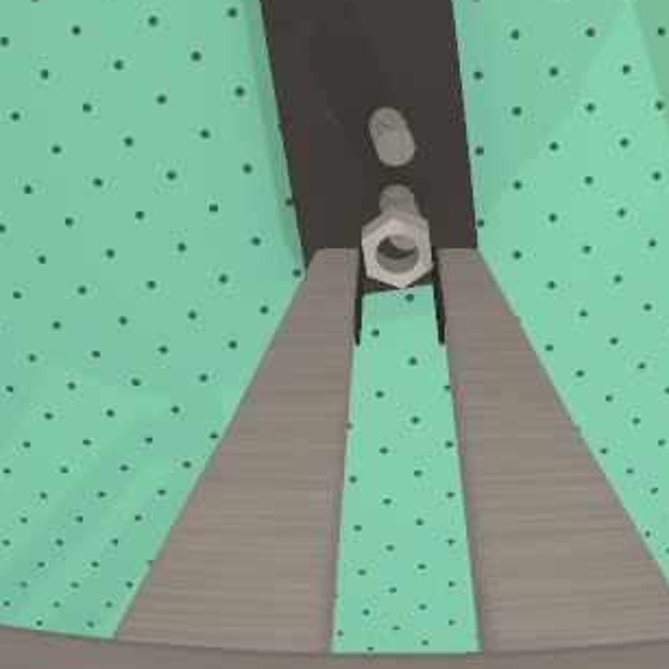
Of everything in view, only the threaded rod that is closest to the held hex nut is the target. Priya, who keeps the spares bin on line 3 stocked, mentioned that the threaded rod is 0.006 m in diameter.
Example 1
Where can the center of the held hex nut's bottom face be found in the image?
[397, 240]
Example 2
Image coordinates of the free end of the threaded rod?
[406, 233]
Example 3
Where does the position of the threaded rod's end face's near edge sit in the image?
[401, 216]
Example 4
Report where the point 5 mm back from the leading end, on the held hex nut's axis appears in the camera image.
[397, 253]
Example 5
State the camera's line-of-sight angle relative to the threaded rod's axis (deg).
21
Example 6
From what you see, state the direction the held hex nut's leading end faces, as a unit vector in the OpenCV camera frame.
[0.00, -0.40, 0.92]
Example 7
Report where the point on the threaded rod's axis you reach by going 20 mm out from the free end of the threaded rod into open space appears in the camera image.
[423, 284]
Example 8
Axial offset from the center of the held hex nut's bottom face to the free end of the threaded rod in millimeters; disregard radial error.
5 mm
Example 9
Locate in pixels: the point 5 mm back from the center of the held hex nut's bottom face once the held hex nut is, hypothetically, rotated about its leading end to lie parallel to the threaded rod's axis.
[400, 252]
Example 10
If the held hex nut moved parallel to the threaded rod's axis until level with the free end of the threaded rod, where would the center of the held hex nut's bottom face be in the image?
[394, 229]
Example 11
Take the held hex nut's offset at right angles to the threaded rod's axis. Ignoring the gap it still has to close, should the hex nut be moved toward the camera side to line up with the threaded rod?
No
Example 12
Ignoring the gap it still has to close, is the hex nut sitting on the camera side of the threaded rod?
Yes
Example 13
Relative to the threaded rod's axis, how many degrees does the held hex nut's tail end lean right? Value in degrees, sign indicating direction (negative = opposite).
-5
